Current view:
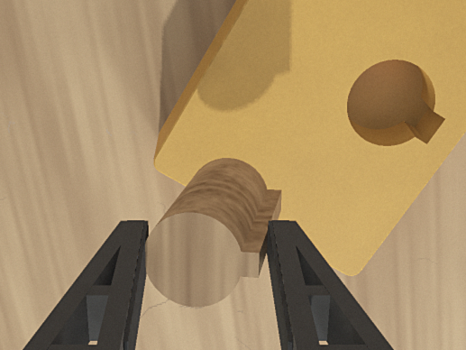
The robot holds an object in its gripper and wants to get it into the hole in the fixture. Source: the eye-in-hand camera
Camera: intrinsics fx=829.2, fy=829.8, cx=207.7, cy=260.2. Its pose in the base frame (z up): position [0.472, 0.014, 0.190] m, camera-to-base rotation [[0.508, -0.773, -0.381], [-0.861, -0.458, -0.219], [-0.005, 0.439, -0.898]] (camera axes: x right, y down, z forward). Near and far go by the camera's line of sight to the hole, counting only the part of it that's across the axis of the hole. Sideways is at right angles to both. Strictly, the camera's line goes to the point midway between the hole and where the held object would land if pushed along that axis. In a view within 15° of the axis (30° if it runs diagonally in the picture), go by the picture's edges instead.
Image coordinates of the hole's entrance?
(391, 103)
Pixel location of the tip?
(228, 197)
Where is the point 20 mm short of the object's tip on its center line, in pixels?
(211, 227)
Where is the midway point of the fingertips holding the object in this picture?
(208, 238)
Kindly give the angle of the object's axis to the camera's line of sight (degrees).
18
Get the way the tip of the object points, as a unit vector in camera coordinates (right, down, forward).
[0.18, -0.35, 0.92]
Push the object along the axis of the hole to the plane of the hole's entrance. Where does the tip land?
(227, 172)
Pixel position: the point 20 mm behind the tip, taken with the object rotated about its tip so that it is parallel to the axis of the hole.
(230, 238)
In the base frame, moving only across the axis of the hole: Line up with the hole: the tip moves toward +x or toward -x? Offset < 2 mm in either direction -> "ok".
+x
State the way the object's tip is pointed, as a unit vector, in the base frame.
[0.01, -0.20, -0.98]
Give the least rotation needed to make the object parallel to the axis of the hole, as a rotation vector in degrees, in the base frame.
[11, 0, 0]
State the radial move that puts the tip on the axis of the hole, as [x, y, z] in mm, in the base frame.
[30.6, -21.9, 0.0]
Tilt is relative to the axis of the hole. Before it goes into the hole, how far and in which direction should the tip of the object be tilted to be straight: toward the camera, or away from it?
9° toward the camera
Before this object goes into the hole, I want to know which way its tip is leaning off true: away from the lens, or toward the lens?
Away from the lens
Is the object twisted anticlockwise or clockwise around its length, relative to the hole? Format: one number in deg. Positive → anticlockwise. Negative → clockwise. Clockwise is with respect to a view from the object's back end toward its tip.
31
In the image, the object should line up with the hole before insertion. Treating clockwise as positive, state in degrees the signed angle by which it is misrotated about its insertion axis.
-31°
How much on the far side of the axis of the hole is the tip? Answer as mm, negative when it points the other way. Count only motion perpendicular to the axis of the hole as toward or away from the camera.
2.3
